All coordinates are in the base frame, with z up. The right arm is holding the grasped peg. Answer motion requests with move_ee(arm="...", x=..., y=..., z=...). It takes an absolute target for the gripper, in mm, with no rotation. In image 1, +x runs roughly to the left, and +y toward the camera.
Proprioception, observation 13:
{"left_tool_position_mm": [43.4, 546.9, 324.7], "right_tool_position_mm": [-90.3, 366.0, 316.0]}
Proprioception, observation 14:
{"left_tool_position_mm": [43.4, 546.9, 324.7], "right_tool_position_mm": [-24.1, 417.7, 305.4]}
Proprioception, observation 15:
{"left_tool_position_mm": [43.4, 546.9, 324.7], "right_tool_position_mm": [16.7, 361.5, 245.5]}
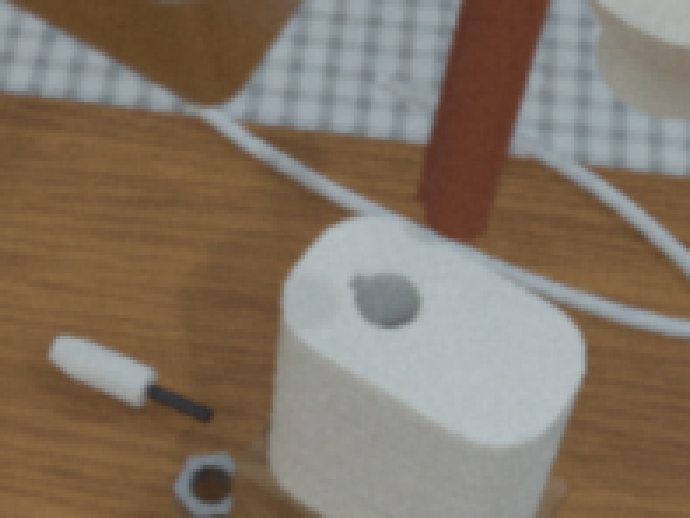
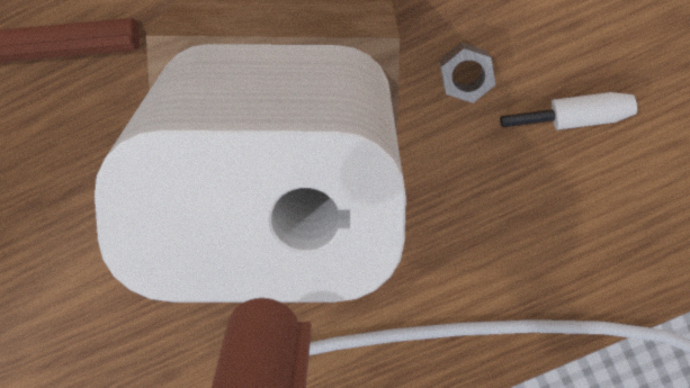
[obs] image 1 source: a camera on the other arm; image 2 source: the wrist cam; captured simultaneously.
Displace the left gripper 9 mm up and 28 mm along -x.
move_ee(arm="left", x=15.4, y=546.9, z=333.7)
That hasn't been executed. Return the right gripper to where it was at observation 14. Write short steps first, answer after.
Now at [16.7, 361.5, 245.5]
Move by [-40.8, 56.2, 59.9]
x: 16.7 - 40.8 = -24.1
y: 361.5 + 56.2 = 417.7
z: 245.5 + 59.9 = 305.4
Answer: move_ee(arm="right", x=-24.1, y=417.7, z=305.4)
